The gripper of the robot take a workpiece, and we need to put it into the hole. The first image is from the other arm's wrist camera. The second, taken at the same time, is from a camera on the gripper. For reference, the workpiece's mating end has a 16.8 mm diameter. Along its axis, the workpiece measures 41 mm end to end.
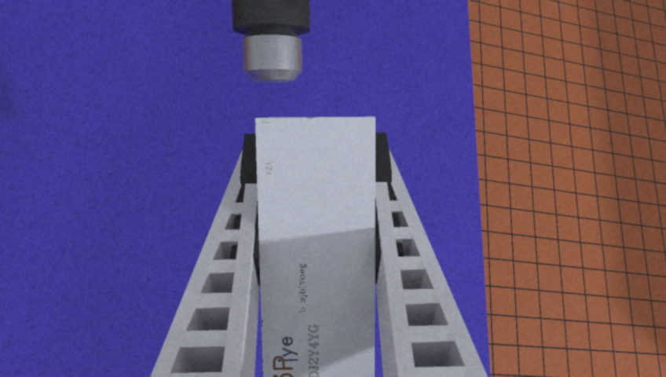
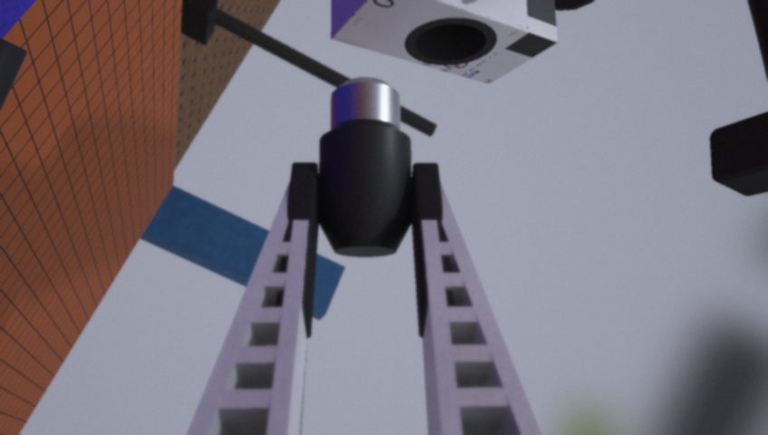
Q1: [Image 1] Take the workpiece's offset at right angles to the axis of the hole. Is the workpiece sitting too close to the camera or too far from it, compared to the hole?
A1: Too far
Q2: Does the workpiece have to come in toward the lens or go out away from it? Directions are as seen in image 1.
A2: in
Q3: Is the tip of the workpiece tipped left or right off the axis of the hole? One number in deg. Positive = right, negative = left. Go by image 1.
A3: 0.0
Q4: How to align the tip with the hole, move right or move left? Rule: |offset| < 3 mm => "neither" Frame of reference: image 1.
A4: Right
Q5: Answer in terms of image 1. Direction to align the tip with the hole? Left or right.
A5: Right
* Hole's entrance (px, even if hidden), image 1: (315, 118)
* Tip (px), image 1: (273, 80)
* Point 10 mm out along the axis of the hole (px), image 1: (314, 78)
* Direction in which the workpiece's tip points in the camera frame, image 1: [0.01, 0.99, 0.14]
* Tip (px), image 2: (365, 88)
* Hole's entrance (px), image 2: (450, 43)
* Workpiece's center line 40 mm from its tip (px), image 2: (365, 249)
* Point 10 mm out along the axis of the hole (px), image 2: (451, 80)
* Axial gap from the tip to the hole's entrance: 1.09 cm
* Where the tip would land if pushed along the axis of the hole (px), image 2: (365, 47)
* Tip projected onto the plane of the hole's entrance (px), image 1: (274, 118)
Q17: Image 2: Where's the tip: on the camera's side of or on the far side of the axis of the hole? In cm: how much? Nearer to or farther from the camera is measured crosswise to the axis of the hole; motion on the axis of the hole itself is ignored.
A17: Far side, 0.09 cm
